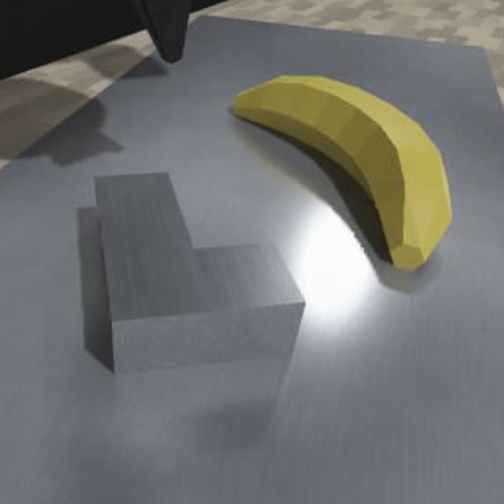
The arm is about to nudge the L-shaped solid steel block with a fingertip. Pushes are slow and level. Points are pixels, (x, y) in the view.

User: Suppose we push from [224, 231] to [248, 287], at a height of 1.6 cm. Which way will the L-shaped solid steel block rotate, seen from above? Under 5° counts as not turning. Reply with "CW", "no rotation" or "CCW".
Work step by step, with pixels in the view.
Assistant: In the view, it goes mostly down.
The center of mass is at [167, 269]. Projected to the push's height, it's at [168, 258].
The push's line passes right of the center of mass.
Pushing down, right of the center of mass, turns it clockwise.
Answer: CW
